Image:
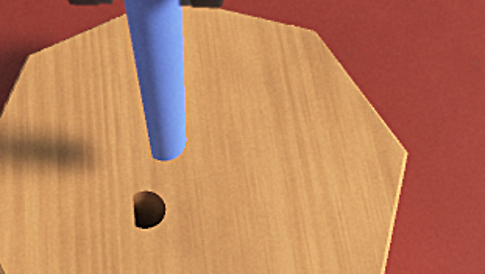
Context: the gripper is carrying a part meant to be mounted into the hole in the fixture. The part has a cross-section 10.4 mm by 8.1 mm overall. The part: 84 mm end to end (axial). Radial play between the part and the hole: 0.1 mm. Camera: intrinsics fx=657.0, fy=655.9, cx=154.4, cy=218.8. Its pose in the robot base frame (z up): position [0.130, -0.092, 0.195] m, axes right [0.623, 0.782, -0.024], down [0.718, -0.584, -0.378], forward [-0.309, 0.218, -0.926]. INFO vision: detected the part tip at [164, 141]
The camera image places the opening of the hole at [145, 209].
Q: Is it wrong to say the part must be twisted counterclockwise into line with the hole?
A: No
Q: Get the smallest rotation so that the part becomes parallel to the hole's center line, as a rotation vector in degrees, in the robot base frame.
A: [-6, -5, 0]
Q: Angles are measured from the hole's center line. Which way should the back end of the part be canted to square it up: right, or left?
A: It should be canted right.
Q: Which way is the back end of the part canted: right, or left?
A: It's canted left.
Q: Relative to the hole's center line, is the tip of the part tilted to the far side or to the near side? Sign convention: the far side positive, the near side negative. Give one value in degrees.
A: 7.7
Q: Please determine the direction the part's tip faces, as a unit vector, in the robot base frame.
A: [-0.09, 0.11, -0.99]
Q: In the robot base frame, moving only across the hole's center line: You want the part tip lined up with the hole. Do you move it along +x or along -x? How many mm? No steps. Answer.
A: 5.4 mm +x
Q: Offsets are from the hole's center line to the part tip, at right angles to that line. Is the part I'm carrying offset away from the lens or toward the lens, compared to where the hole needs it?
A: It's offset away from the lens.
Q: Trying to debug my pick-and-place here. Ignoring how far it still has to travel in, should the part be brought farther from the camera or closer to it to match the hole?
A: Closer
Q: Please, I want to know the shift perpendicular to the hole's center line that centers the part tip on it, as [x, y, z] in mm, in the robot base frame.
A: [5.4, -11.0, 0.0]
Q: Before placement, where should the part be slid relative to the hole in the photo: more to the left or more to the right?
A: It should be slid more to the left.
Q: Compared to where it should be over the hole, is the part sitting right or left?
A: right
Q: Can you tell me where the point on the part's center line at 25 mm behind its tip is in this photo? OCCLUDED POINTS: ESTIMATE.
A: [159, 96]
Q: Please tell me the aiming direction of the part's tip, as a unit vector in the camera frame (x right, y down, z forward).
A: [0.06, 0.25, 0.97]
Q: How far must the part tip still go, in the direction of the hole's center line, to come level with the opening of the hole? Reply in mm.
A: 16.1 mm
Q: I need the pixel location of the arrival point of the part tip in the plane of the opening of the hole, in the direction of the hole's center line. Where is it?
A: [165, 170]
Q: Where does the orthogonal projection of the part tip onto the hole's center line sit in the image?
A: [142, 182]
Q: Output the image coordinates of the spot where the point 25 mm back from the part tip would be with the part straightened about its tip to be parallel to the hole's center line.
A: [163, 82]
